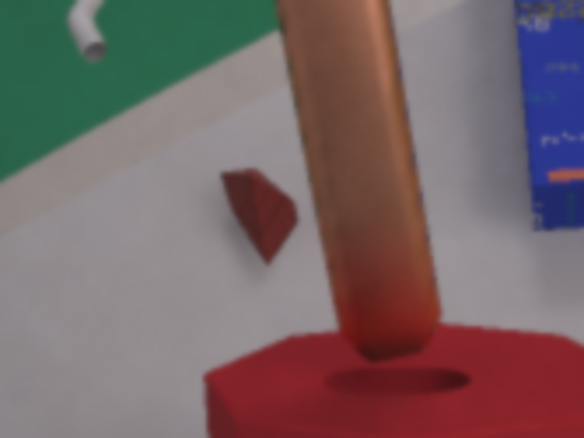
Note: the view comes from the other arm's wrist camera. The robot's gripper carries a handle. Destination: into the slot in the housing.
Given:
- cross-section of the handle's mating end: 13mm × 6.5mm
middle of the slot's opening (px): (396, 380)
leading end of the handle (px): (396, 352)
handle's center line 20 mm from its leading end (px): (367, 197)
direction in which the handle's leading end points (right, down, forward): [0.14, 0.89, 0.42]
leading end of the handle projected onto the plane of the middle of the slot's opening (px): (396, 378)
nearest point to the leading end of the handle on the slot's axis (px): (396, 354)
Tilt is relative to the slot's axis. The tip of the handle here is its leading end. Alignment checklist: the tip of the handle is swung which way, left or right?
right
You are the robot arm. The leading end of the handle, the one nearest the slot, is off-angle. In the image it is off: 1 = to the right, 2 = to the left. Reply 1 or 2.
1
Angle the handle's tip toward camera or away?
toward
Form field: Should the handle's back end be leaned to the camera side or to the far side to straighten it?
The back end should be leaned 7° to the far side.
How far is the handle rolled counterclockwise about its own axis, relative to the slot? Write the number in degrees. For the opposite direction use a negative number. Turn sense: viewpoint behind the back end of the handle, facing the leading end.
10
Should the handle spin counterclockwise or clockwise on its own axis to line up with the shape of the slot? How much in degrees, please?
clockwise, 10°
